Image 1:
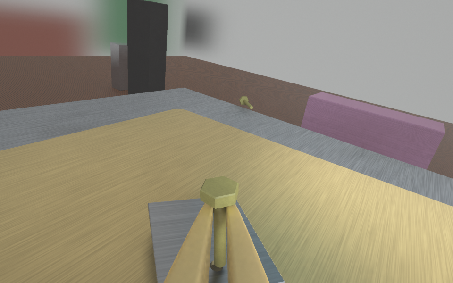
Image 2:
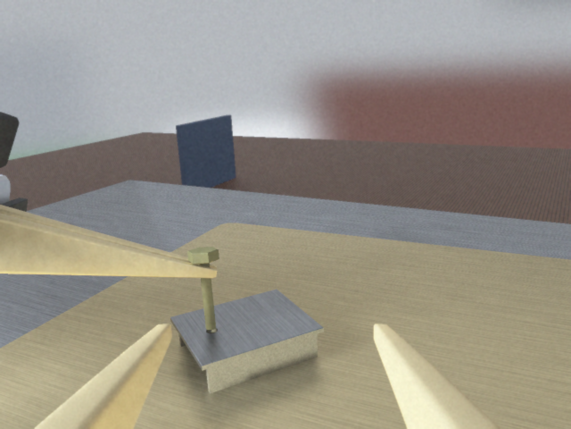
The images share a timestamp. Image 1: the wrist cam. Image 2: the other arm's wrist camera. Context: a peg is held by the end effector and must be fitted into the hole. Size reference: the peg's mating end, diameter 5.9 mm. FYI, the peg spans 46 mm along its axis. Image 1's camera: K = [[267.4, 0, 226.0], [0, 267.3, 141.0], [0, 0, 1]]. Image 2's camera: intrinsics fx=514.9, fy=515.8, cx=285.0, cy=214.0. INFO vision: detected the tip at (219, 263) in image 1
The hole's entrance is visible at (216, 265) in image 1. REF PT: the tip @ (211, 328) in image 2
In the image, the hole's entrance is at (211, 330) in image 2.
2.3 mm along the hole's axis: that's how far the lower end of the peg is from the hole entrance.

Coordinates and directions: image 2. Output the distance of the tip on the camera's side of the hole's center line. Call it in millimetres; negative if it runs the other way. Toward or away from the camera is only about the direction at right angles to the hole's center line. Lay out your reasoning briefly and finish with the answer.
Image 2: tip at (211, 328), hole at (211, 330)
Image 1: tip at (219, 263), hole at (216, 265)
Let g be the gap along the axis, d the offset away from image 2's camera, and s the offset to the right in image 2
s ≈ -0.3 mm
In image 2 it looks 1.3 mm out along the axis: 0.87 g + 0.49 d = 1.3
In image 1 it looks 1.4 mm across the axis (right is positive): -0.99 d - 0.15 s = 1.4
Solving: g = 2.3 mm, d = -1.4 mm
Answer: 1.4
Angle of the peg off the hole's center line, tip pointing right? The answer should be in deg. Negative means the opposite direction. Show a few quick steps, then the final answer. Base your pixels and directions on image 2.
Tip at (211, 328)
30 mm back along its center line: (205, 278)
If it were straight, that would be at (206, 280)
The difference has a component of 0.3 px left
At about 1.8 px/mm, that's 0.3 / 1.8 = 0.2 mm
Its back end leans asin(0.2 / 30) = 0° that way
Answer: 0
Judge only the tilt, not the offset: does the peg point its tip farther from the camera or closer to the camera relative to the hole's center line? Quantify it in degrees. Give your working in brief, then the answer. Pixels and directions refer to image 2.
If it were straight, the peg would be seen about 61° from end-on
It's seen about 69° from end-on
Its back end leans 69 - 61 = 8° farther from the camera, so its tip points closer to the camera
Answer: Closer, 8°
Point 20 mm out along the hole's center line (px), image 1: (221, 235)
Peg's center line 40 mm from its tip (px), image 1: (219, 198)
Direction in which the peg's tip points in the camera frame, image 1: [-0.01, 0.91, 0.41]
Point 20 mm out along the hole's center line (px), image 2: (208, 299)
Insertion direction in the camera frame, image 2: [0.05, 0.95, 0.30]
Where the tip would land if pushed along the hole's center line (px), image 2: (211, 331)
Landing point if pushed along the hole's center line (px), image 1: (219, 266)
